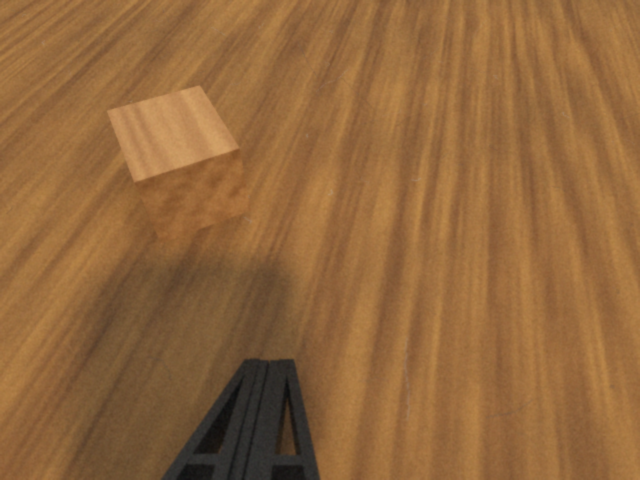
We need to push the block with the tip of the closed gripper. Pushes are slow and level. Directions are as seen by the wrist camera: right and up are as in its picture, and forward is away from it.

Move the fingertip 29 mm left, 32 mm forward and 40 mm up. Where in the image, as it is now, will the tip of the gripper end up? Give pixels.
[170, 182]

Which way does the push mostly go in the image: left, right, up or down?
up

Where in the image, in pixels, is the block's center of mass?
[180, 162]

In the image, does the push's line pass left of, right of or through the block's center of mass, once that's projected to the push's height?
Left of it

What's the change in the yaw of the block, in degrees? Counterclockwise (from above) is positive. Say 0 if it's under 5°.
-30
